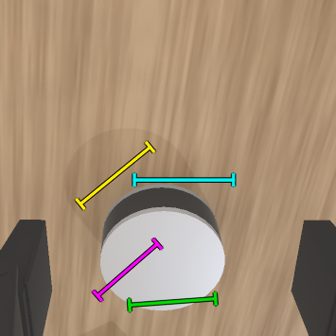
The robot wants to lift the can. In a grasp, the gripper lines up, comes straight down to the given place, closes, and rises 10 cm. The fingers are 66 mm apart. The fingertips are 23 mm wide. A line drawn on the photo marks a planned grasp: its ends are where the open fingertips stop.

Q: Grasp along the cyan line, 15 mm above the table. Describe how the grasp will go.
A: A finger catches its edge, and pushes it aside.
